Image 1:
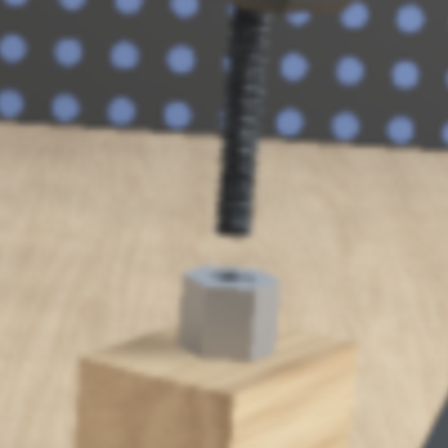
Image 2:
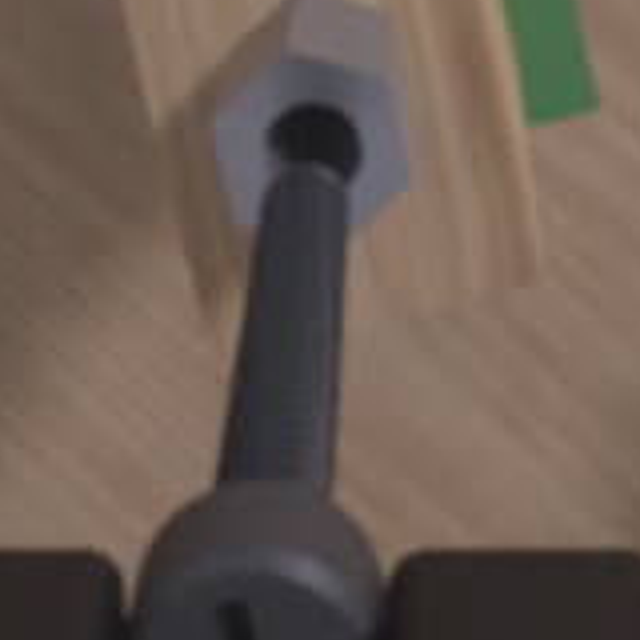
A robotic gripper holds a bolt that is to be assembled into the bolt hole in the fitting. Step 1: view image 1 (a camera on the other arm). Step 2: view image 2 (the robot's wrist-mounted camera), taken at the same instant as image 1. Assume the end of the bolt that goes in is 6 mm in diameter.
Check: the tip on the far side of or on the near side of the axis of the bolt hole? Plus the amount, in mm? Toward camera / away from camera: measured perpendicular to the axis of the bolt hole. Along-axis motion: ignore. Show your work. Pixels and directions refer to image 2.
Image 2: tip at (306, 205), bolt hole at (312, 151)
Image 1: tip at (232, 234), bolt hole at (231, 277)
Let g be the gap along the axis, d the offset away from image 2's camera, and s the offset to the right in image 2
s ≈ 0.0 mm
In image 2 it looks 3.2 mm out along the axis: 0.45 g + 0.89 d = 3.2
In image 1 it looks 6.1 mm out along the axis: 0.97 g - 0.15 d - 0.18 s = 6.1
Solving: g = 6.3 mm, d = 0.4 mm
So: 0.4 mm to the far side
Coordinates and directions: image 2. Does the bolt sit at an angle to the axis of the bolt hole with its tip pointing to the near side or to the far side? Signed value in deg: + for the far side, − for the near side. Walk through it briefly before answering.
If it were straight, the bolt would be seen about 28° from end-on
It's seen about 28° from end-on
Its rear end leans 28 - 28 = 0°
So: 0
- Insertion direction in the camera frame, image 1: [-0.06, 0.99, 0.15]
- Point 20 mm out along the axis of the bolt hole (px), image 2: (291, 324)
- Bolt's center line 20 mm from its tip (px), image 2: (283, 402)
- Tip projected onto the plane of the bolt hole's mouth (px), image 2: (312, 157)
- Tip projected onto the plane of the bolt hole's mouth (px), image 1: (229, 277)
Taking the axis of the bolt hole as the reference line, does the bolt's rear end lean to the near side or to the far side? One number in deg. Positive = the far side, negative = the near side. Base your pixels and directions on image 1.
0
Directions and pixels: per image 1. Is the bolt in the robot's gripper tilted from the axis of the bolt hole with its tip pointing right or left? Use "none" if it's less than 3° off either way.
none
